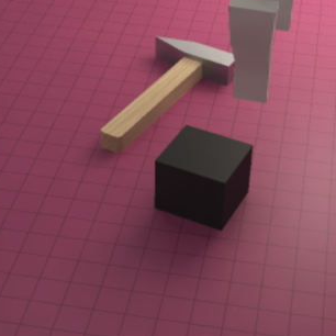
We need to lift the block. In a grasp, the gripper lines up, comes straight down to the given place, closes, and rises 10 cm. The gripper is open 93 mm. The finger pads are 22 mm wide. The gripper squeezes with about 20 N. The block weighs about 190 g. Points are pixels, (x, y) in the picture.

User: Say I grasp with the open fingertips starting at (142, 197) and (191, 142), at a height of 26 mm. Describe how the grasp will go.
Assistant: It's held firmly, and lifts cleanly.
